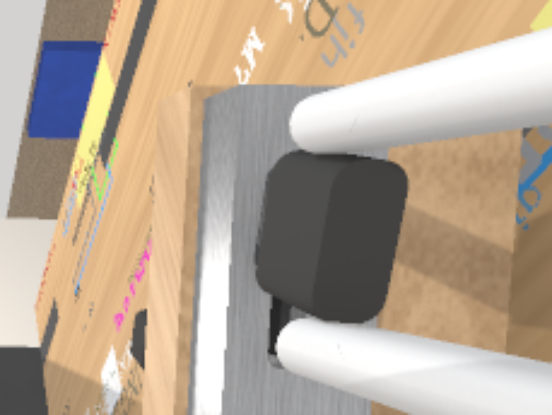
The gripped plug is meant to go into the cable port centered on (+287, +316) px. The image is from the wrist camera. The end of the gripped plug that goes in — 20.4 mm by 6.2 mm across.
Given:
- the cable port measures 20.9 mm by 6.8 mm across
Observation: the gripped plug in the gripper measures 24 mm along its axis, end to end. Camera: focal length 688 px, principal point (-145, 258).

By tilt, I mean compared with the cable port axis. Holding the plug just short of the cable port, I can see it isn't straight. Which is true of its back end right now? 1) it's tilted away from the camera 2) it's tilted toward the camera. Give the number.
1
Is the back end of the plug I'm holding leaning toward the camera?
No.
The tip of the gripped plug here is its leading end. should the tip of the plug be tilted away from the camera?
yes
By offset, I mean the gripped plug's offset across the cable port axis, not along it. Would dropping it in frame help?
Yes
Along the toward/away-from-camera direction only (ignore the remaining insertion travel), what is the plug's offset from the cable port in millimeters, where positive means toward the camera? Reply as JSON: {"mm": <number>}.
{"mm": 7}
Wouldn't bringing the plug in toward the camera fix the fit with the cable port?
No
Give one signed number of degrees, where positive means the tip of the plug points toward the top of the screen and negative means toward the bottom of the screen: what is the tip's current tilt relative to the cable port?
10
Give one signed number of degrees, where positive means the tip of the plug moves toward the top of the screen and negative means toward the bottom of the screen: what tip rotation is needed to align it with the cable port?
-10
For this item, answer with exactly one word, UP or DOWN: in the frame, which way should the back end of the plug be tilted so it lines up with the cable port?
UP
